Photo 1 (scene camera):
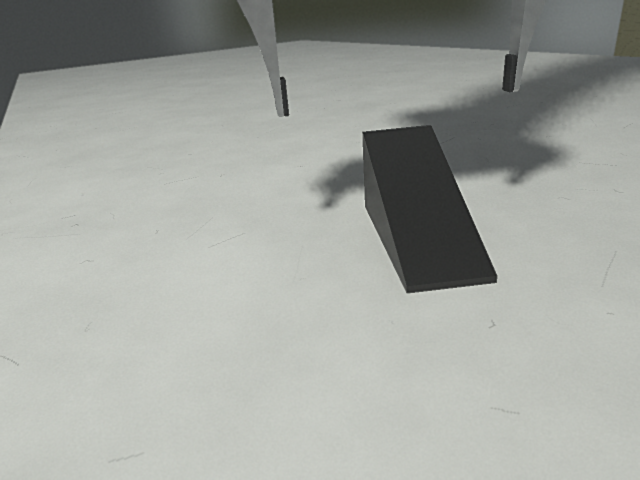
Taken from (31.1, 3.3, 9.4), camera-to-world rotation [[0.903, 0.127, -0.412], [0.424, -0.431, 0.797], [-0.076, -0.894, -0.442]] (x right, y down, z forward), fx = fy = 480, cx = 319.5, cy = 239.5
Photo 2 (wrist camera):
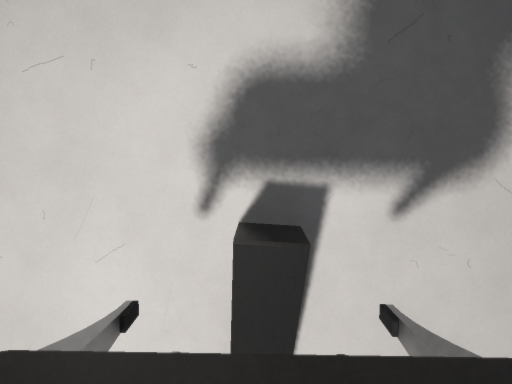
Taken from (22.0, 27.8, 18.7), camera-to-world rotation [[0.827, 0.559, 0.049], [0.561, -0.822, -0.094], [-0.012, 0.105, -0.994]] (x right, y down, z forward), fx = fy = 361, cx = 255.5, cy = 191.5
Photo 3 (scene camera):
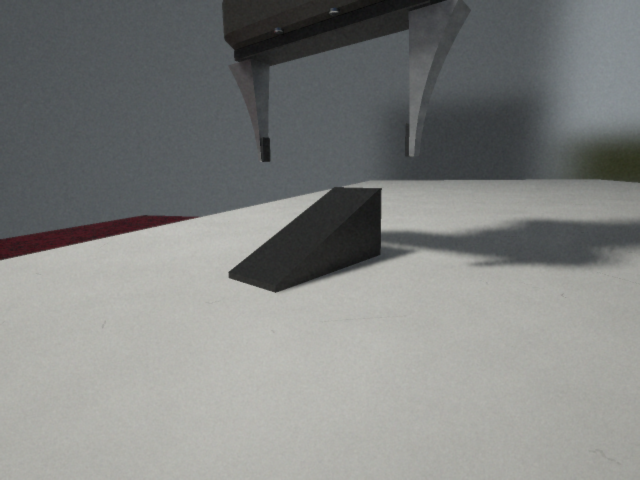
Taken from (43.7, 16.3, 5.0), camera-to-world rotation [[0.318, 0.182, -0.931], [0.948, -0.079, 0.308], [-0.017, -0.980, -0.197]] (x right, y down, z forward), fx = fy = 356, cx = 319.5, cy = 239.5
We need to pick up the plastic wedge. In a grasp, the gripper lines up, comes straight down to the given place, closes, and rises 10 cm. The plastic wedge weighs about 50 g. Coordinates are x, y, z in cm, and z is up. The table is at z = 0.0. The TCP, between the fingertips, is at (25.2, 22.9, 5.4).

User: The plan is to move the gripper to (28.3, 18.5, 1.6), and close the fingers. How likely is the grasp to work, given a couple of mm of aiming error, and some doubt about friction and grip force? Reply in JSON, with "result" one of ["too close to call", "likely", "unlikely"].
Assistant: {"result": "unlikely"}

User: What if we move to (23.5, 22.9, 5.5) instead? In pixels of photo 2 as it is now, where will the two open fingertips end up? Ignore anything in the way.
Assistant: (99, 283) and (342, 286)

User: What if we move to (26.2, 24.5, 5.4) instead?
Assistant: (183, 288) and (425, 291)
